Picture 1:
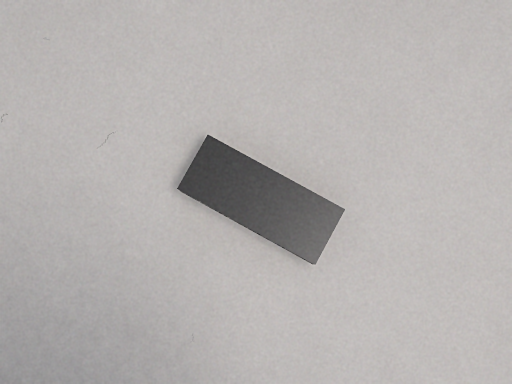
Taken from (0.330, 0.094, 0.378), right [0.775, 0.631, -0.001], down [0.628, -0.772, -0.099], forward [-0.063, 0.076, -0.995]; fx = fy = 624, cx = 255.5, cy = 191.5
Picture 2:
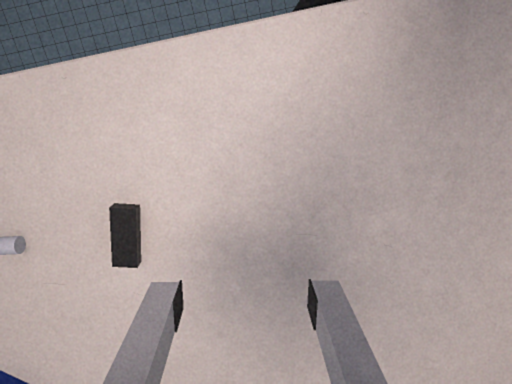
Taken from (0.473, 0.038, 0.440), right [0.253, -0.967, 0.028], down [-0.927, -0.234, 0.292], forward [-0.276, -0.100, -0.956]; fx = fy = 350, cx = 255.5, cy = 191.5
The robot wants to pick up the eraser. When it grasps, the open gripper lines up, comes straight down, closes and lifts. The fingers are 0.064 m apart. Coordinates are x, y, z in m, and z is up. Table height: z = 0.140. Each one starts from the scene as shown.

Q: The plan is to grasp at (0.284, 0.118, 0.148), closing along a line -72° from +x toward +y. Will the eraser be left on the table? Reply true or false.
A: true

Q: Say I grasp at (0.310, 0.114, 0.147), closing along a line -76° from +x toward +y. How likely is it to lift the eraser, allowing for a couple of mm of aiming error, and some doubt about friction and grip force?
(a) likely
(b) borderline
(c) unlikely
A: a

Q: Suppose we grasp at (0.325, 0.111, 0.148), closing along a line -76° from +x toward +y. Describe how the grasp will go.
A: It's held firmly, and lifts cleanly.

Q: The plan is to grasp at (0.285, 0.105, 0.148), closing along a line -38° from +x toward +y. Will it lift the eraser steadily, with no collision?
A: No

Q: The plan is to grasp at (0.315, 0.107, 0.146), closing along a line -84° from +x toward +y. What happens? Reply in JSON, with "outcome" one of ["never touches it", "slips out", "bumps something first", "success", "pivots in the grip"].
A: {"outcome": "success"}

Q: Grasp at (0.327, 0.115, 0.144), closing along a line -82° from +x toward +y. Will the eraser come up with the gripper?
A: Yes

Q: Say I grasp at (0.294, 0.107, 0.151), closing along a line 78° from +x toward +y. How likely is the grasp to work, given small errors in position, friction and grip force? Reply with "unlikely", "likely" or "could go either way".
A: could go either way

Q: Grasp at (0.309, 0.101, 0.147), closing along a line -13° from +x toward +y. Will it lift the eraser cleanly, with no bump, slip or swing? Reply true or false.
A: false

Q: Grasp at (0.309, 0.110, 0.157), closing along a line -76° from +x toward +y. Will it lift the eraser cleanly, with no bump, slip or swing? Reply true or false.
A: false
